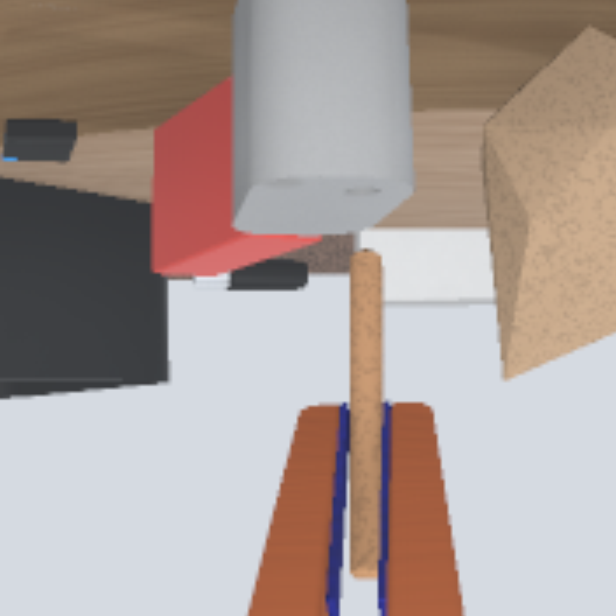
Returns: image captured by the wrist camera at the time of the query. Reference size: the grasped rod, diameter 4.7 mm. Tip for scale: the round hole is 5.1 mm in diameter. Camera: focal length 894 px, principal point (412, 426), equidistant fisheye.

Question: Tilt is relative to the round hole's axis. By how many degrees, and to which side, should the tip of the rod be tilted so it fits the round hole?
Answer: 2° to the left

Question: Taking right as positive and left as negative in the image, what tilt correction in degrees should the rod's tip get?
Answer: -2°

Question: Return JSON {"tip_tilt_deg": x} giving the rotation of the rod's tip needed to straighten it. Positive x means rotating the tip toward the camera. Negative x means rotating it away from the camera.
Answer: {"tip_tilt_deg": 19}

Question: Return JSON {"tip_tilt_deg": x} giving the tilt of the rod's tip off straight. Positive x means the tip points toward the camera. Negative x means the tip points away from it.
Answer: {"tip_tilt_deg": -19}
